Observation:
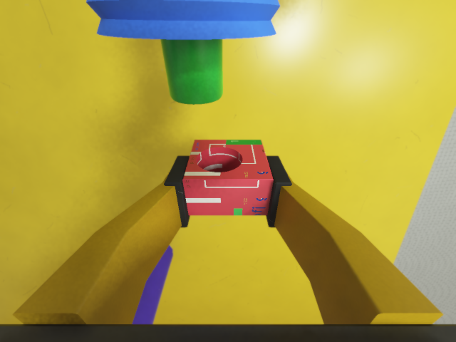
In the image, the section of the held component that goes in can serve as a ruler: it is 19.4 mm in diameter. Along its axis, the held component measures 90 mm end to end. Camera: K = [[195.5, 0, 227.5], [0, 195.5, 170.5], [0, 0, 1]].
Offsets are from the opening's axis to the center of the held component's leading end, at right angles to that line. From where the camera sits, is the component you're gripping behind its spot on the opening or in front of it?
In front
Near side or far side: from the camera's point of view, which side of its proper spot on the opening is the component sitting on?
Near side
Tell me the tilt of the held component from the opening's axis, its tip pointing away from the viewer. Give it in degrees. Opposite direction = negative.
2
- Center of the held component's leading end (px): (196, 95)
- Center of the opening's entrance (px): (219, 158)
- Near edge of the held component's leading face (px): (196, 104)
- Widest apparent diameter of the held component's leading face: 50 px
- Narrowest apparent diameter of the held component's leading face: 16 px
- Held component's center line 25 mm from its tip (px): (189, 8)
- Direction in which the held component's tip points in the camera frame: [-0.01, 0.78, 0.62]
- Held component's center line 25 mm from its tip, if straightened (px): (189, 8)
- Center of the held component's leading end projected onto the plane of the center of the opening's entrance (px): (203, 162)
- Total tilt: 2 degrees
